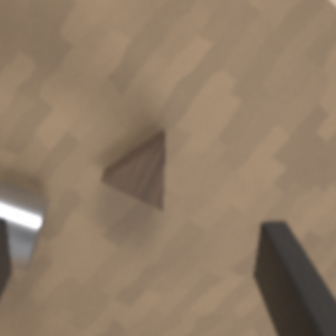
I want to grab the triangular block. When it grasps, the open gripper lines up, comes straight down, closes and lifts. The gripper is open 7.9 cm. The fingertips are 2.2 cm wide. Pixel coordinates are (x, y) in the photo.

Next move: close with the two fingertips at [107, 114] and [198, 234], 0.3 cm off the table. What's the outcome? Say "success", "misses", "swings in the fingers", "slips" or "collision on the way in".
success
